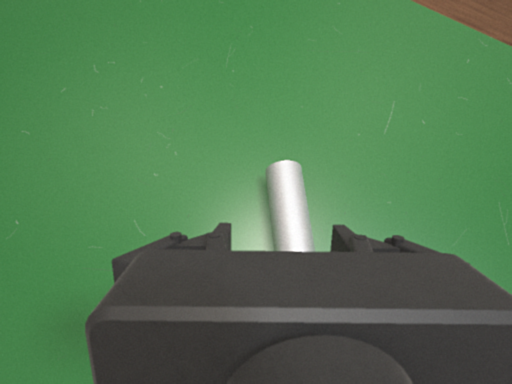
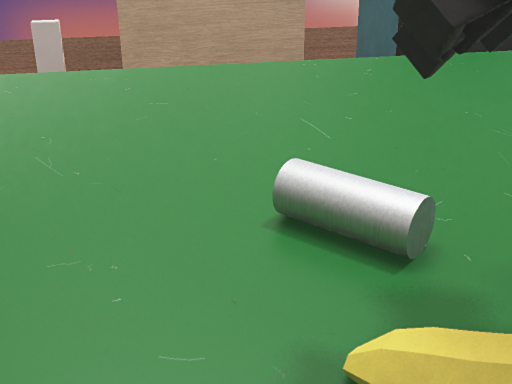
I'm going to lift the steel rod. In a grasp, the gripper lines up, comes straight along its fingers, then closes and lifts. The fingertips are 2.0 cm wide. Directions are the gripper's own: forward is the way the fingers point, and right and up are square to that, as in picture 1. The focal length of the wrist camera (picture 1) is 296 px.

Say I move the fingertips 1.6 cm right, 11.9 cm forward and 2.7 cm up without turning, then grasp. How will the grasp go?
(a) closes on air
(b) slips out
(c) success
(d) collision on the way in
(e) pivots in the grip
a

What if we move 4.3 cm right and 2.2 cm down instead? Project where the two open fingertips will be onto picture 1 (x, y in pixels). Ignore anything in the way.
(319, 284) and (414, 285)

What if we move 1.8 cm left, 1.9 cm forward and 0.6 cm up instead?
(198, 215) and (287, 216)

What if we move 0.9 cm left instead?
(212, 242) and (312, 243)

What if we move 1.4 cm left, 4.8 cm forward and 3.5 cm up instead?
(213, 152) and (293, 154)

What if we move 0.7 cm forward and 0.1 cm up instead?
(232, 234) and (327, 235)

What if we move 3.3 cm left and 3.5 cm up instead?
(156, 169) and (263, 170)

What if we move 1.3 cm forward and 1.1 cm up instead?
(233, 210) and (326, 212)

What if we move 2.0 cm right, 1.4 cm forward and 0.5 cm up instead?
(273, 221) and (364, 222)
